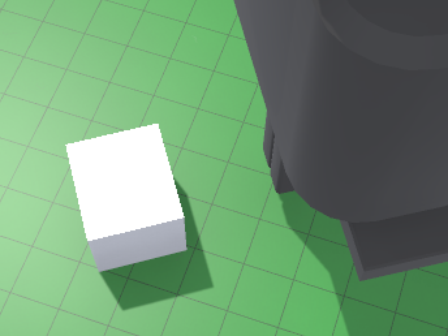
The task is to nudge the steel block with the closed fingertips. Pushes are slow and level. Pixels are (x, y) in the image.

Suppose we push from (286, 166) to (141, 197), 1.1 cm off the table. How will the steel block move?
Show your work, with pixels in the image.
In the image, it goes mostly left.
The center of mass is at (127, 198).
The push's line passes through the center of mass.
Pushing left, through the center of mass, slides it with almost no turn.
Answer: It slides along with almost no turn.
